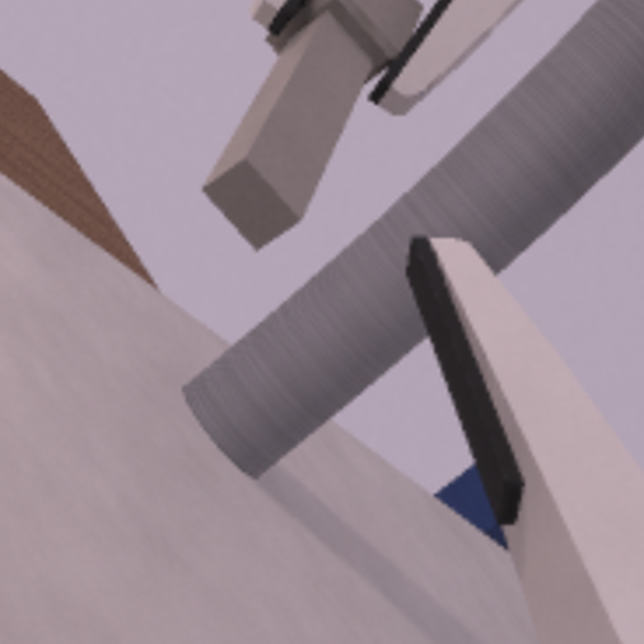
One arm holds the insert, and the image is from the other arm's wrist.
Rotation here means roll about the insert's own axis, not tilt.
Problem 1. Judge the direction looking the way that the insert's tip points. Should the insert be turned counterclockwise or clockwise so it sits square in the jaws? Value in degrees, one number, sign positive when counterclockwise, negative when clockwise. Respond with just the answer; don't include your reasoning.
-17

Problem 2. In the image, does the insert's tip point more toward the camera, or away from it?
Toward

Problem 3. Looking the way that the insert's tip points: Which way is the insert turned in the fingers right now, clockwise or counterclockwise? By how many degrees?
Counterclockwise, 17 degrees

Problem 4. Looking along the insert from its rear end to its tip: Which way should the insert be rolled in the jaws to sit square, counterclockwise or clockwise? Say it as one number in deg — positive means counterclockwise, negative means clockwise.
-17
